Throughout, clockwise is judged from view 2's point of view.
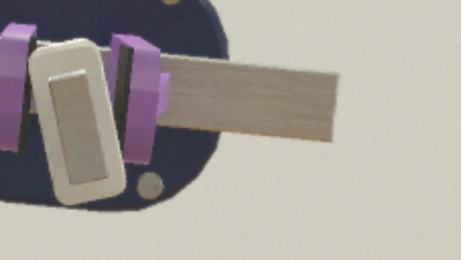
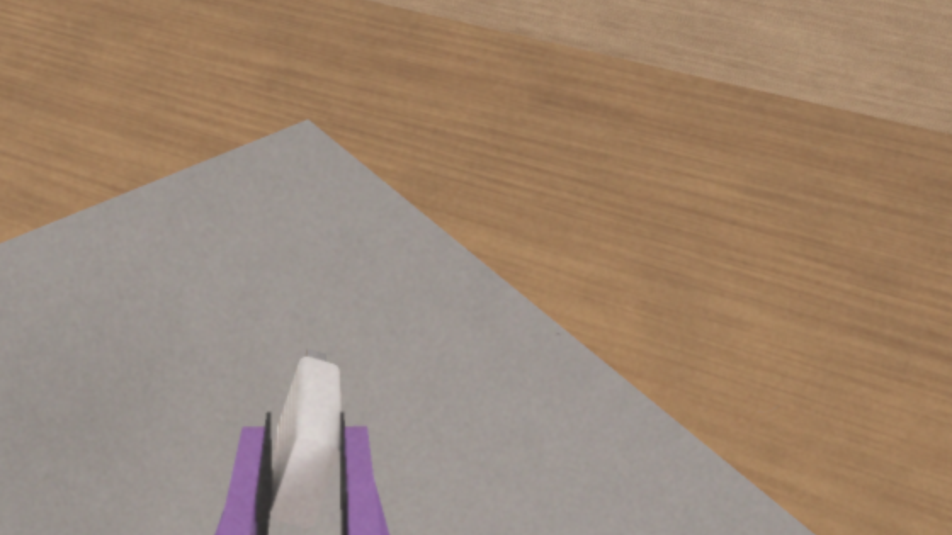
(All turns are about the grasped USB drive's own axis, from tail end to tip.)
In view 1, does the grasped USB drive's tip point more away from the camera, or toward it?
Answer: toward

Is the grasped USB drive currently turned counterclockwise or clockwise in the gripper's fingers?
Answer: clockwise
